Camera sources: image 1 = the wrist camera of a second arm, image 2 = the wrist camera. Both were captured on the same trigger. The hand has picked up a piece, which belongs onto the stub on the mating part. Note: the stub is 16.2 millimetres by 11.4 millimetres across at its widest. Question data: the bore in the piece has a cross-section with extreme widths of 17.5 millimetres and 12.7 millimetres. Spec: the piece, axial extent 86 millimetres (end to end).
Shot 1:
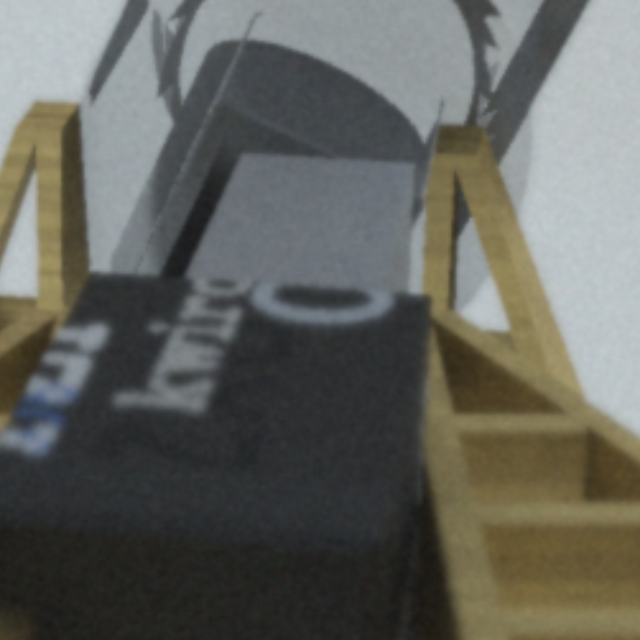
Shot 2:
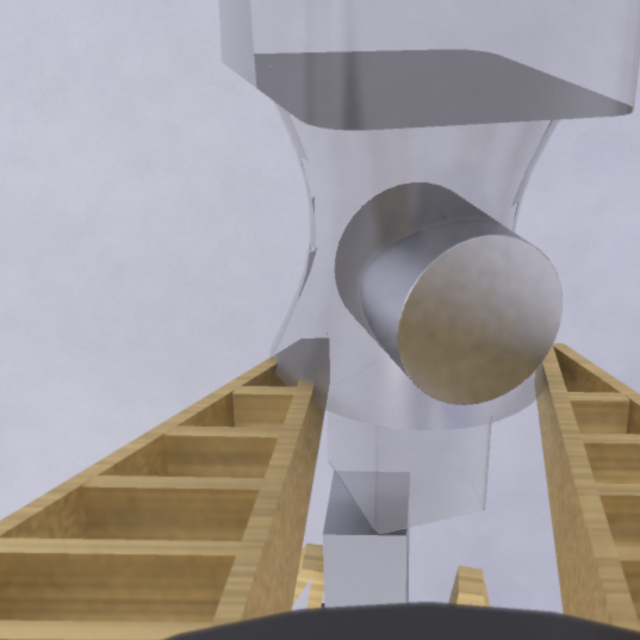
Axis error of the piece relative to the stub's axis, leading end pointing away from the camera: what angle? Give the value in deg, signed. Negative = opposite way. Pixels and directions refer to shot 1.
0

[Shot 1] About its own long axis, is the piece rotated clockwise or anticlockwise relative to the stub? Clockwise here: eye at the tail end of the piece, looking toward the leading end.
Anticlockwise

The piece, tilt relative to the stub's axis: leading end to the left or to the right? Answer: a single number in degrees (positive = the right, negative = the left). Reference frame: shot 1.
1

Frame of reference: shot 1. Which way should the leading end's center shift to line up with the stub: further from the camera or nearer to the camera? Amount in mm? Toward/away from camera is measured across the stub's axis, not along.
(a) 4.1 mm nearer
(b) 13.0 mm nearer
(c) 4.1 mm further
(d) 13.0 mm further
a

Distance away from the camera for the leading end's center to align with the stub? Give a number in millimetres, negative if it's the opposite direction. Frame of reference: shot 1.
-4.1

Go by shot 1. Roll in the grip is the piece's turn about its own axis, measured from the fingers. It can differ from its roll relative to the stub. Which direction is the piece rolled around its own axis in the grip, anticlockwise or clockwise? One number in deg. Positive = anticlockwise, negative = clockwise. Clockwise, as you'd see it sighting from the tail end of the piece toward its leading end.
24

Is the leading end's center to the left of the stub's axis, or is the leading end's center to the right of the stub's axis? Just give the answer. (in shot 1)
Left
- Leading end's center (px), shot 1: [261, 271]
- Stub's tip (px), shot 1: [325, 270]
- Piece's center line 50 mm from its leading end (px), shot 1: [339, 38]
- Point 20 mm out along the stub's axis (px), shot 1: [360, 162]
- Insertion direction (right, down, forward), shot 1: [-0.17, 0.42, -0.89]
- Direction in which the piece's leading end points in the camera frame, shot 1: [-0.15, 0.44, -0.89]
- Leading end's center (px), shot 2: [403, 483]
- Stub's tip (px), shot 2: [368, 501]
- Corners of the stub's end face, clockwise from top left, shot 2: [333, 470], [409, 472], [406, 535], [322, 534]
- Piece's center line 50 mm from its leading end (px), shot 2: [414, 127]
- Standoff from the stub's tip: 4.9 mm
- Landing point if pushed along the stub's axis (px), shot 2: [403, 512]
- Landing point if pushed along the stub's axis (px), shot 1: [250, 300]

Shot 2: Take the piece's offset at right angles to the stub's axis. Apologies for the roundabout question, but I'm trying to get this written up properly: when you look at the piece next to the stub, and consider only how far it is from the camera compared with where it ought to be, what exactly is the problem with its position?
It's too close to the camera

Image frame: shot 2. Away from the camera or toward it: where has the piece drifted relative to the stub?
Toward it
